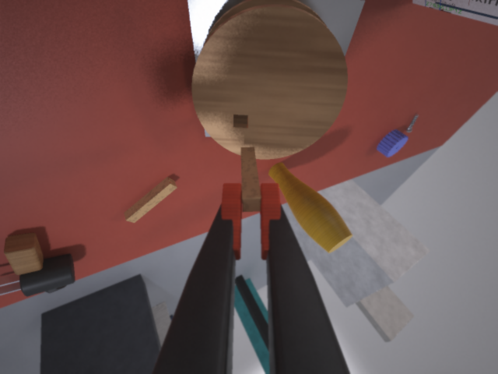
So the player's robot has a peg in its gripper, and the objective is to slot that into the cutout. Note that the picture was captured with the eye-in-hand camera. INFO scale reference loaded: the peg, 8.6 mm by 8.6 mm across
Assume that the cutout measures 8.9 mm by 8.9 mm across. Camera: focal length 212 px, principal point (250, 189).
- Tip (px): (247, 152)
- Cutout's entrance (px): (240, 121)
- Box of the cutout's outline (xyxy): [233, 114, 247, 128]
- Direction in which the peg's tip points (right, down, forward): [-0.05, -0.61, 0.79]
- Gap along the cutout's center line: 10.6 mm
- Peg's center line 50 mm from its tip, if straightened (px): (246, 220)
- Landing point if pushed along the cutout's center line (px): (247, 142)
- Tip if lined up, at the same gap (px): (239, 132)
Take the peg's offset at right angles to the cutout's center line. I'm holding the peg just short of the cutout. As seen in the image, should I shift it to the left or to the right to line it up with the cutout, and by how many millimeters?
To the left, 5.4 mm
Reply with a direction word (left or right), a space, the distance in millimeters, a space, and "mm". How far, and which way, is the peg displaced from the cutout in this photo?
right 5.4 mm
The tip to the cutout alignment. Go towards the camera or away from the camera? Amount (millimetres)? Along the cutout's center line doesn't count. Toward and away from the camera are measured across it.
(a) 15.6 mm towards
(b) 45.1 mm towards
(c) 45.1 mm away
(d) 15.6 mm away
a
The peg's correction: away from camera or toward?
Toward the camera.
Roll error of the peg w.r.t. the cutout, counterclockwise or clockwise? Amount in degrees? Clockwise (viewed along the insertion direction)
Counterclockwise, 3.5°
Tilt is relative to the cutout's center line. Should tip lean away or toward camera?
toward
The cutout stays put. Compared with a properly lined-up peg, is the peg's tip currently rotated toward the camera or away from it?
The tip is rotated 13.4° away from the camera.
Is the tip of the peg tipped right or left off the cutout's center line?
Left
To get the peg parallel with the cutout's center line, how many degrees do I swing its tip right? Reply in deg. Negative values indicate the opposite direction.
2.4
